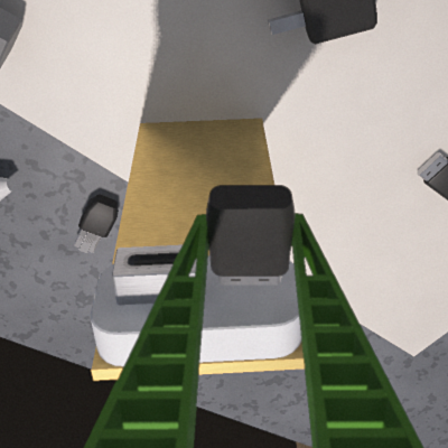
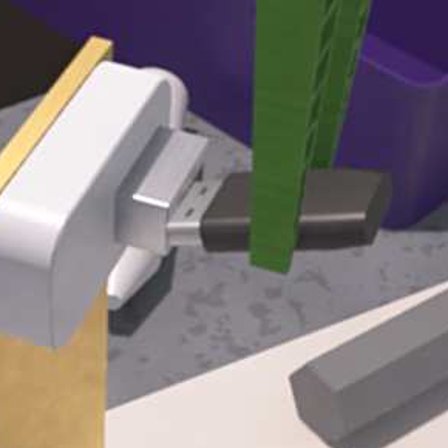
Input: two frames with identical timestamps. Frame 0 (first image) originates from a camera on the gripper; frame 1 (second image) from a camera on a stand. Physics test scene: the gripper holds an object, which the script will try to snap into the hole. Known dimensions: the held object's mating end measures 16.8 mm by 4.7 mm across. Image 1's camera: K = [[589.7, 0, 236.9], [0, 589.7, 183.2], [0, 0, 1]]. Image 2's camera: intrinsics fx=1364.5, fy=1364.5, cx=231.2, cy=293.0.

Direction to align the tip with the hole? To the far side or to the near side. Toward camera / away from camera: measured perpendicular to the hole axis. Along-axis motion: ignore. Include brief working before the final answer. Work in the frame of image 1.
Image 1: tip at [249, 277], hole at [156, 259]
Image 2: tip at [183, 213], hole at [188, 196]
Let g be the gap along the axis, d the offset away from image 1's camera, and s the offset to the right in image 1
s ≈ 25.7 mm
In image 1 it looks -8.3 mm out along the axis: 0.77 g + 0.63 d - 0.06 s = -8.3
In image 2 it looks 3.1 mm across the axis (down is positive): 0.73 d + 0.68 s = 3.1
Solving: g = 7.3 mm, d = -19.7 mm
Answer: far side
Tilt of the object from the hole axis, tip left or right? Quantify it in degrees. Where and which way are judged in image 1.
1° right
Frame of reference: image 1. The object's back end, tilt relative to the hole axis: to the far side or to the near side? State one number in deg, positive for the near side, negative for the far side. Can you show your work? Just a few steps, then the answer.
If it were straight, the object would be seen about 48° from end-on
It's seen about 28° from end-on
Its back end leans 48 - 28 = 20° to the near side, so its tip points to the far side
Answer: 20
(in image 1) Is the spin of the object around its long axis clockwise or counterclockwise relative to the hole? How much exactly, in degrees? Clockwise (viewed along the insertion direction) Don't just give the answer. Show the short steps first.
Across its tip, its midline runs from [218, 277] to [281, 277]
Matched to the hole, that would run from [218, 279] to [280, 276]
So it's rolled about 3° clockwise
Answer: 3° clockwise
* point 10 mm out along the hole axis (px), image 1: [153, 232]
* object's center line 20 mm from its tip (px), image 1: [250, 238]
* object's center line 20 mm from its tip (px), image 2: [285, 209]
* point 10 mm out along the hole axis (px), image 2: [234, 209]
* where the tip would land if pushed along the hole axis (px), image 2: [145, 202]
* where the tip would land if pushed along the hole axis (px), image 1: [249, 298]
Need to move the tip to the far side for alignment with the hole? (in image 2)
yes
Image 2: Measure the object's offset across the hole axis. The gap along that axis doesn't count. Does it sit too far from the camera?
No.
